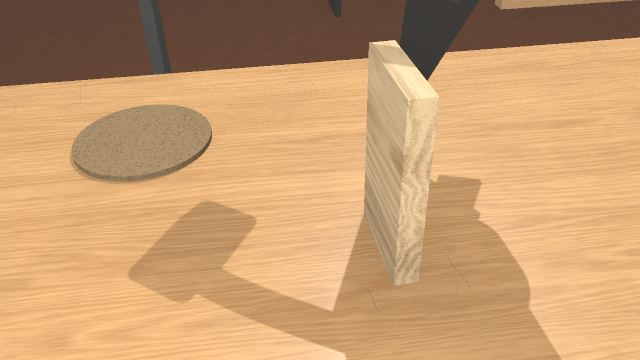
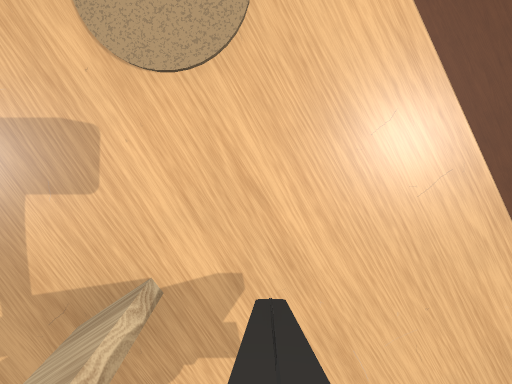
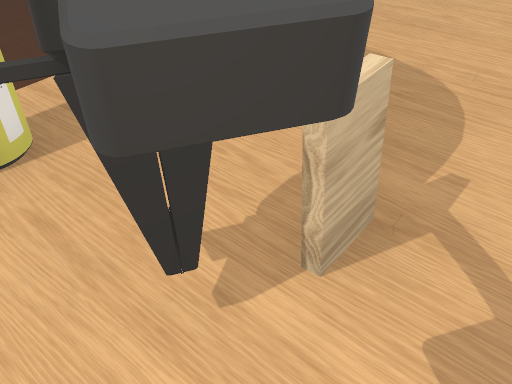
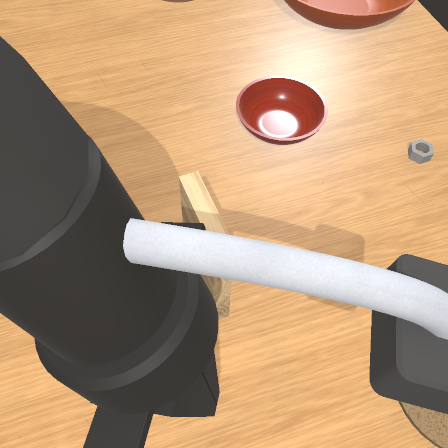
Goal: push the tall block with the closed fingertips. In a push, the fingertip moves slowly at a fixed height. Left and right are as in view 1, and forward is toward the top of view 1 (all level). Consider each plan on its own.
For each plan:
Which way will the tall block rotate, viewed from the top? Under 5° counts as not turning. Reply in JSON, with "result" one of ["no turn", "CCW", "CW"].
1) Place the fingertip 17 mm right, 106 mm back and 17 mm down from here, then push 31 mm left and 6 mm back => {"result": "CW"}
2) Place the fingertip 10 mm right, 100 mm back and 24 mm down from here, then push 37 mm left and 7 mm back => {"result": "CW"}
